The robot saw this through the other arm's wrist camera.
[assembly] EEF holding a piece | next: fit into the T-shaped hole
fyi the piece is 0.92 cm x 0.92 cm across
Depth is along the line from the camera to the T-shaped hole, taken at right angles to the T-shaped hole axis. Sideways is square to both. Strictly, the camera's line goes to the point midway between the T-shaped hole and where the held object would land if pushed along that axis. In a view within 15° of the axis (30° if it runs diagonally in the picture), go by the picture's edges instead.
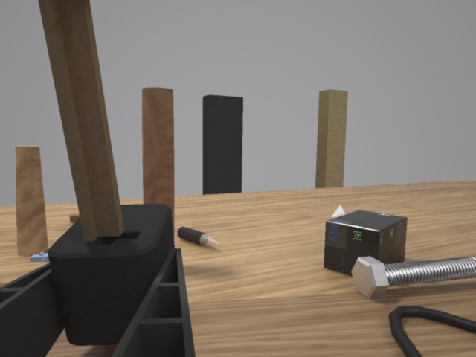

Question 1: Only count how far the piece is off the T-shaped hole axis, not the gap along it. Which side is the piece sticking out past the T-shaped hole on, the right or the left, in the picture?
left
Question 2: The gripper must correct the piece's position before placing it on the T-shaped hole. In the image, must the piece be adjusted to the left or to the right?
To the right
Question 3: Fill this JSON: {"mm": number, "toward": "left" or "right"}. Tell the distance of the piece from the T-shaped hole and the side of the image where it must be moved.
{"mm": 3.8, "toward": "right"}
